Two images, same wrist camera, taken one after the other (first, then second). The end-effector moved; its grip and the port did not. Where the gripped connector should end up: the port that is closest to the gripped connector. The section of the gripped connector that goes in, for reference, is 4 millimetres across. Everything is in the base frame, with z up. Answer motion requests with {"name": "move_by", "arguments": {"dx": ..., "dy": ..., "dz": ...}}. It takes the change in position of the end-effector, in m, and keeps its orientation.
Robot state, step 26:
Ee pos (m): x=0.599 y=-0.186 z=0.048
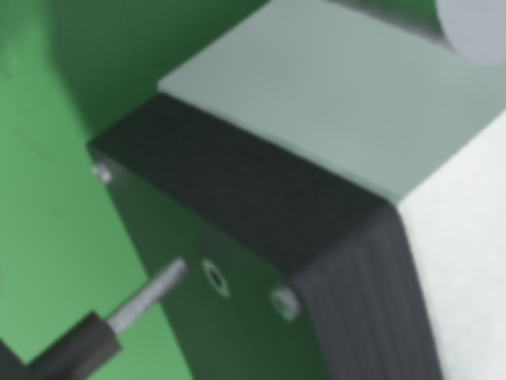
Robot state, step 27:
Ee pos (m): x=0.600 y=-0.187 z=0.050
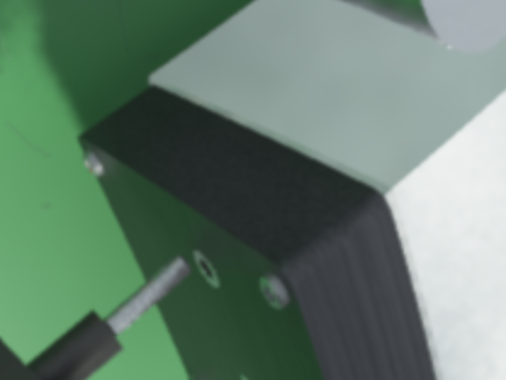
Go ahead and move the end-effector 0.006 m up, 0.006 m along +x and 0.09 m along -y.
{"name": "move_by", "arguments": {"dx": 0.006, "dy": -0.090, "dz": 0.006}}
